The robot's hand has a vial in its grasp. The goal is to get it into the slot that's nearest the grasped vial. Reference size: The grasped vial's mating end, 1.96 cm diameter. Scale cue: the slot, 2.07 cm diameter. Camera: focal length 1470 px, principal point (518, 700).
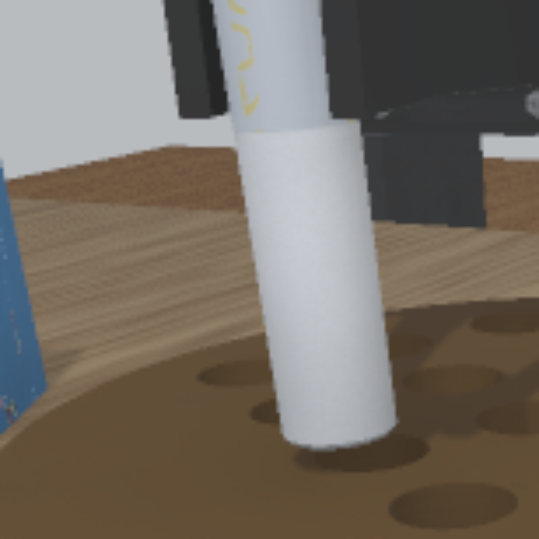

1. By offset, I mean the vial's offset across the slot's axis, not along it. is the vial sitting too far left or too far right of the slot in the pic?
too far left
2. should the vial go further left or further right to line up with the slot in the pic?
further right
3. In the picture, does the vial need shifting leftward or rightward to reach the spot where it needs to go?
It needs shifting rightward.
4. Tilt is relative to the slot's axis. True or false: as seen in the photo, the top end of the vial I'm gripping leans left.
True
